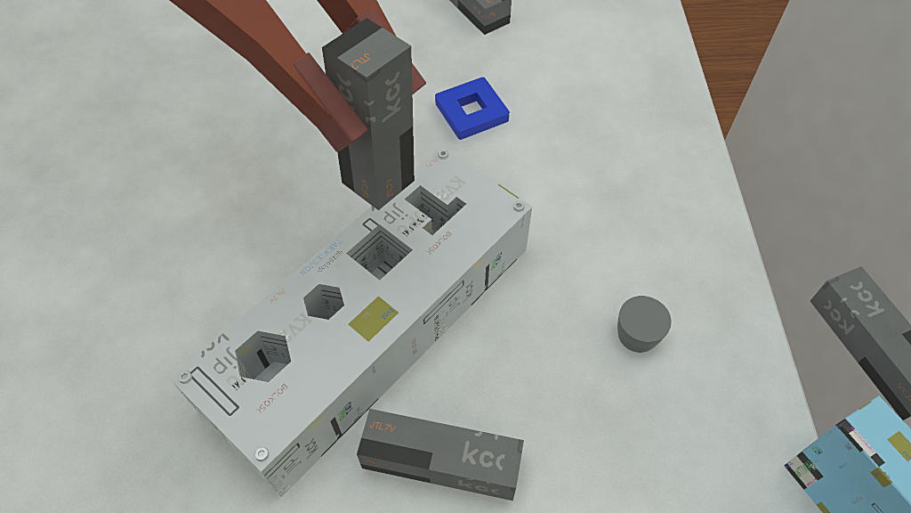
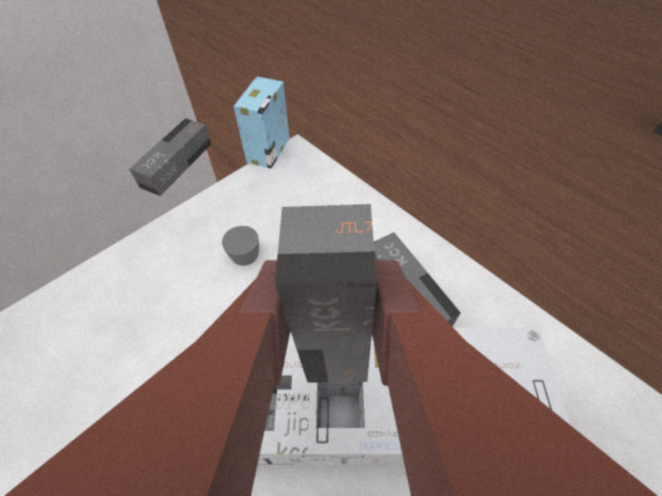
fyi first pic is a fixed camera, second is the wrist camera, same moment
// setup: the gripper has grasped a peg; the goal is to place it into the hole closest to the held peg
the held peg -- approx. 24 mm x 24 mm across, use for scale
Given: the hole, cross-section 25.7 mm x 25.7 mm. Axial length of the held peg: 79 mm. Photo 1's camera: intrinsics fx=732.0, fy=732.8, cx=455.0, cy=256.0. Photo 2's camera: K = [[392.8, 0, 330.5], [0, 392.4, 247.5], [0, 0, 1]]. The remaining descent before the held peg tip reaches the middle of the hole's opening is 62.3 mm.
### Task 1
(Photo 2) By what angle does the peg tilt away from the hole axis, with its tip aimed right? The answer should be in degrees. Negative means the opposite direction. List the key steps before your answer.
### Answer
Tip at x=337, y=353
50 mm back along its center line: x=331, y=296
If it were straight, that would be at x=339, y=296
The difference has a component of 7.7 px left
At about 3.2 px/mm, that's 7.7 / 3.2 = 2.4 mm
Its top leans asin(2.4 / 50) = 3° that way, so its tip points right
Answer: 3
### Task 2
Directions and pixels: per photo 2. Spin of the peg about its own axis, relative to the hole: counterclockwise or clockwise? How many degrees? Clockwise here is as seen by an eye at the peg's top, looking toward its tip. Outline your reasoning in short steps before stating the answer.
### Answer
Across its tip, its midline runs from x=308, y=353 to x=365, y=352
Matched to the hole, that would run from x=308, y=353 to x=365, y=352
So it's rolled about 0°
Answer: 0°
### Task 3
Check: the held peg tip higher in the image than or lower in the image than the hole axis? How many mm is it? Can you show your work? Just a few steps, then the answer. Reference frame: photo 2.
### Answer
Tip at x=337, y=353, hole at x=340, y=402
Gap along the axis ≈ 62.3 mm
Pushed straight in, it lands at x=335, y=393
Its miss has a component of 8.9 px up in the image
Scale that way ≈ 1.91 px/mm
Offset = 8.9 / 1.91 = 4.7 mm
Answer: Higher, 4.7 mm
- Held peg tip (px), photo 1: x=378, y=182
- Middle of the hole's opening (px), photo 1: x=379, y=251
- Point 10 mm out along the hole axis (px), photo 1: x=377, y=241
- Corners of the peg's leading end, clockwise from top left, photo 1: x=341, y=183, x=378, y=154, x=414, y=180, x=378, y=210
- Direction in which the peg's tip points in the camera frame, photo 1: [-0.03, 0.56, 0.83]
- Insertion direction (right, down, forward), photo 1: [0.00, 0.54, 0.84]
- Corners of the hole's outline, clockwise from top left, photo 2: x=317, y=378, x=362, y=378, x=365, y=428, x=315, y=428
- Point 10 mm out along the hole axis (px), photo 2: x=340, y=397
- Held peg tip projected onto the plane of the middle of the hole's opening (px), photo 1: x=388, y=253
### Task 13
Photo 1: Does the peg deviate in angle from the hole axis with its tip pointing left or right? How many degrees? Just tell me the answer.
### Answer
Left, 2°
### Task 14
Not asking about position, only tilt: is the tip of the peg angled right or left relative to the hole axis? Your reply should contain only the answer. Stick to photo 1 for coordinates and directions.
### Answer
Left
